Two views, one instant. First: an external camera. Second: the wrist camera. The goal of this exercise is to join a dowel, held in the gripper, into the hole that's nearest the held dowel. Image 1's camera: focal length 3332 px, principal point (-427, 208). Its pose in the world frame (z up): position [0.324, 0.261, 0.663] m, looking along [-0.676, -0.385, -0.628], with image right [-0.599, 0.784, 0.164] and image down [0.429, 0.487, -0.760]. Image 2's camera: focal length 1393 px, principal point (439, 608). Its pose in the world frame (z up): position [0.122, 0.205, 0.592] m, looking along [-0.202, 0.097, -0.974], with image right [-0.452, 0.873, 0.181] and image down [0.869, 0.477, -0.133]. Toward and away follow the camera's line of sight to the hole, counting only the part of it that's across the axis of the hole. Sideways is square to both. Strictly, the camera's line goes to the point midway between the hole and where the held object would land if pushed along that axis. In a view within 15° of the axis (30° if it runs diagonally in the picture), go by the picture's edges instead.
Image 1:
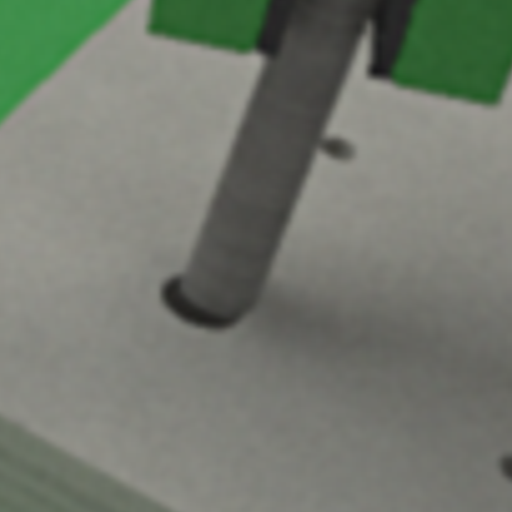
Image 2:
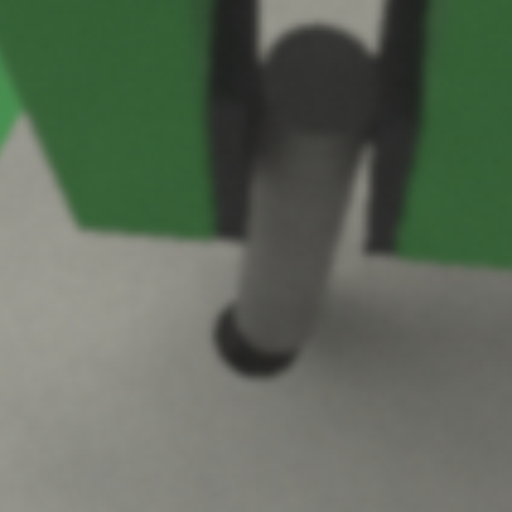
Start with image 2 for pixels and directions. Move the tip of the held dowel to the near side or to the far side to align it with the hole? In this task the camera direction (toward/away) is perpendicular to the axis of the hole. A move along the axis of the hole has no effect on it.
Near side

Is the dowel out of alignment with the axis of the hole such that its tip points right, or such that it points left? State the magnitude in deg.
0 degrees

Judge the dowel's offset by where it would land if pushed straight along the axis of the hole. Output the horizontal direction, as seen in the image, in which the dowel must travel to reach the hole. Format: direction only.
left

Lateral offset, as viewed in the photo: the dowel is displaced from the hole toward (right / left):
Right
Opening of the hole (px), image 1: (201, 301)
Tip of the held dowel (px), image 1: (219, 289)
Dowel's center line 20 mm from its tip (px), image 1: (283, 125)
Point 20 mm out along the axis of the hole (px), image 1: (265, 137)
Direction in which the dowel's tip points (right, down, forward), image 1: [-0.16, 0.76, 0.63]
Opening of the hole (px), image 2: (257, 336)
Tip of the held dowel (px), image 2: (276, 313)
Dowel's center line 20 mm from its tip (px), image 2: (293, 224)
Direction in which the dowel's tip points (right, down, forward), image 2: [-0.18, 0.13, 0.97]
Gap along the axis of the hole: 0.2 mm
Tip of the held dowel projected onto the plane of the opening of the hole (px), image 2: (276, 314)
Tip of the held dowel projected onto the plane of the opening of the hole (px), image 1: (219, 290)

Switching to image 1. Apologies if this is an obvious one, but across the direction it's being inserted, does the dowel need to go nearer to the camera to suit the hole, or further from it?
nearer
